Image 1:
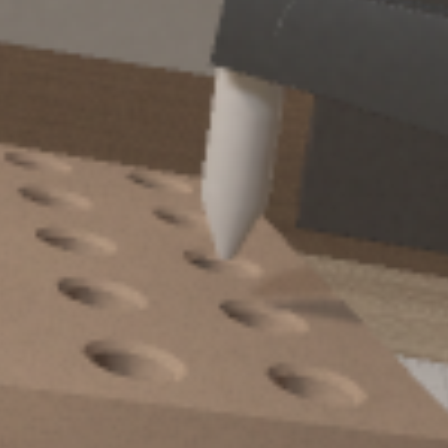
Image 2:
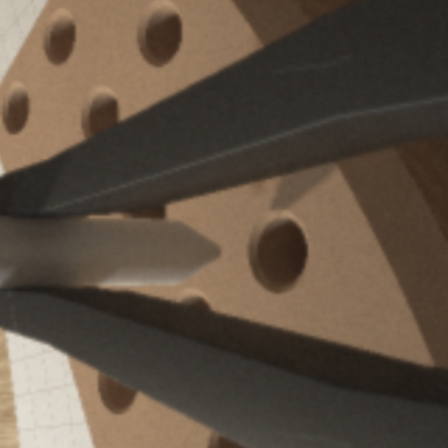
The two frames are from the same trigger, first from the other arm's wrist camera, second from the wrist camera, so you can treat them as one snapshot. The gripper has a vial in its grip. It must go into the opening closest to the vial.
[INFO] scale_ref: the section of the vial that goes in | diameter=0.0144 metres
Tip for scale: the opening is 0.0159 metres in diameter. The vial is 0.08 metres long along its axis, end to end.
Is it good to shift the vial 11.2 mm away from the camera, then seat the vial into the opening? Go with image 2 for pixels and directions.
Not yet. That move goes the wrong way. Tilt the vial's tail end 6° toward the camera, pivoting on its tip. Move the vial 11.2 mm toward the camera. Then guide it straight in.
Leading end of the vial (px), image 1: (226, 257)
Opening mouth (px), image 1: (264, 316)
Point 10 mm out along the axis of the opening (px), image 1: (275, 273)
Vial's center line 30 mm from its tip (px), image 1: (245, 118)
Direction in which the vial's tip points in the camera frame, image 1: [-0.12, 0.96, 0.25]
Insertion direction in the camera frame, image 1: [-0.21, 0.94, 0.28]
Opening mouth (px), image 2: (277, 251)
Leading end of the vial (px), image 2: (216, 251)
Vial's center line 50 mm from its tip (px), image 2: (34, 252)
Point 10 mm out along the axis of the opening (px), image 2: (251, 251)
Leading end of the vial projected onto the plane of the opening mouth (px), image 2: (243, 251)
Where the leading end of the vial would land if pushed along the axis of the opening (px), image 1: (215, 301)

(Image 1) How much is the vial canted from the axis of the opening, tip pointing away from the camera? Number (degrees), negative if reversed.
-1
